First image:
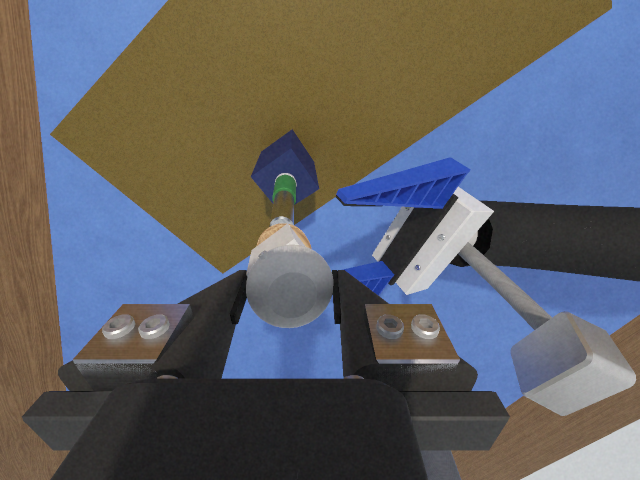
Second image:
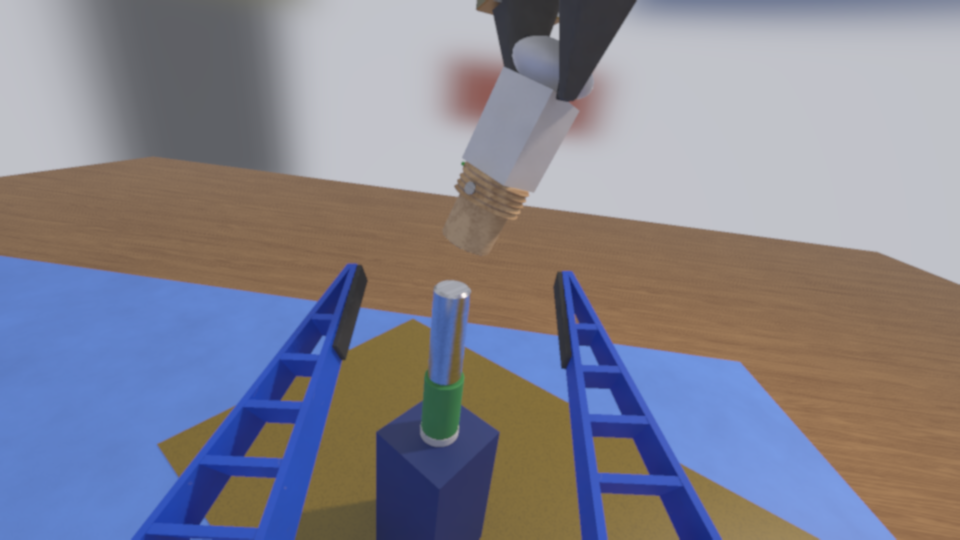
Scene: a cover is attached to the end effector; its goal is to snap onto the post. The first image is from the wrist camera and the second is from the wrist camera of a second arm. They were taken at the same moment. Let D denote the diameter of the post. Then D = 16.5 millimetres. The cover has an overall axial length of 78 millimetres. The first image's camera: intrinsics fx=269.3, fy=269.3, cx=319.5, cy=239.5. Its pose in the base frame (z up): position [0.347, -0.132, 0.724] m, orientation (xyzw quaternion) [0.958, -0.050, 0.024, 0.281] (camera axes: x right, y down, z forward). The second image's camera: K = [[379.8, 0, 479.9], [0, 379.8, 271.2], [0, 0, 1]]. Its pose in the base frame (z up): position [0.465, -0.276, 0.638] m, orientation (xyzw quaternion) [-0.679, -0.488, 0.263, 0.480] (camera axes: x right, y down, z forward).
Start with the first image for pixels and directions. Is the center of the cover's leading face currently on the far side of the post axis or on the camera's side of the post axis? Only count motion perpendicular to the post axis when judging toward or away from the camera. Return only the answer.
Camera's side
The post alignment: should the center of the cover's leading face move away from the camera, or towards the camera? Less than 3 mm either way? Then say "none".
Away
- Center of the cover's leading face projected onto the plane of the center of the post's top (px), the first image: (283, 223)
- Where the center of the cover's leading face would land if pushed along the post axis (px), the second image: (461, 288)
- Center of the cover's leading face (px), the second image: (465, 241)
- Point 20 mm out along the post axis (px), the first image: (280, 244)
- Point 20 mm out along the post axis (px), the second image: (456, 244)
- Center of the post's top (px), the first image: (281, 228)
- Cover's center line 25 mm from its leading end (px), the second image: (493, 187)
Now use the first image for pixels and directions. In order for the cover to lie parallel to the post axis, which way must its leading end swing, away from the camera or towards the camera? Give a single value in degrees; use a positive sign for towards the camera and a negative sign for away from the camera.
20
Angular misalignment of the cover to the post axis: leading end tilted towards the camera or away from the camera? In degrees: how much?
20 deg away
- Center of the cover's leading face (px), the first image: (281, 240)
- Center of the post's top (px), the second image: (452, 287)
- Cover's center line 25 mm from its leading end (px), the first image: (283, 252)
